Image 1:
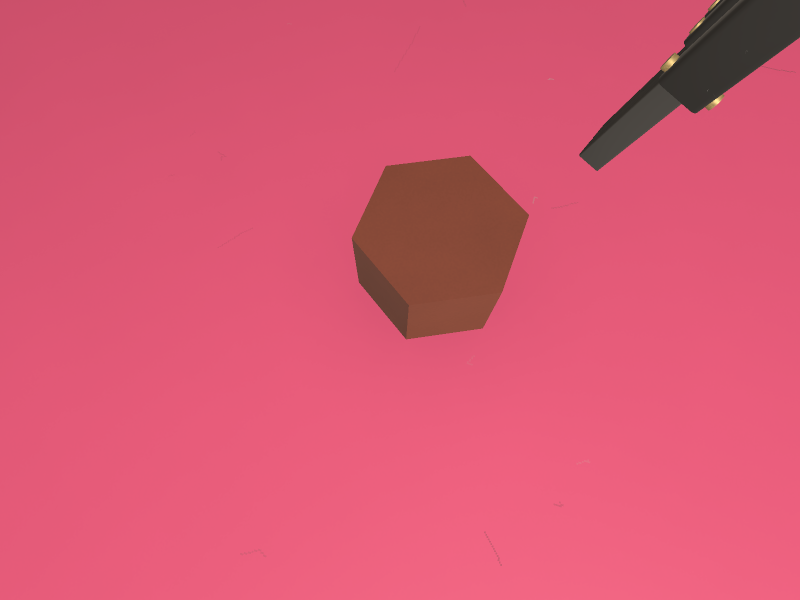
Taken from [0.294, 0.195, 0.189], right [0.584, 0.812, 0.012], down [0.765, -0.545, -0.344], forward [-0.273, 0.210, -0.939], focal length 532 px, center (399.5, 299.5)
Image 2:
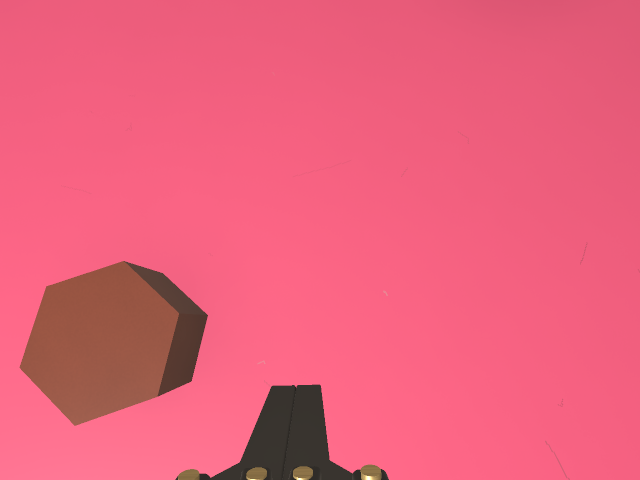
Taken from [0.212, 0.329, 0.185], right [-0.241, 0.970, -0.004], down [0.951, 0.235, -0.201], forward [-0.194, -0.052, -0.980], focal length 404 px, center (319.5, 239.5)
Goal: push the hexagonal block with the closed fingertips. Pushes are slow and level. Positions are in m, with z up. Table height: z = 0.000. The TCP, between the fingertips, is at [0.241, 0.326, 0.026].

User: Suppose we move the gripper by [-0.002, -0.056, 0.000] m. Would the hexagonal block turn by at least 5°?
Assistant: No

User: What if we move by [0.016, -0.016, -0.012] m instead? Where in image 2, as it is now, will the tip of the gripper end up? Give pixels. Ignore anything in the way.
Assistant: [248, 424]
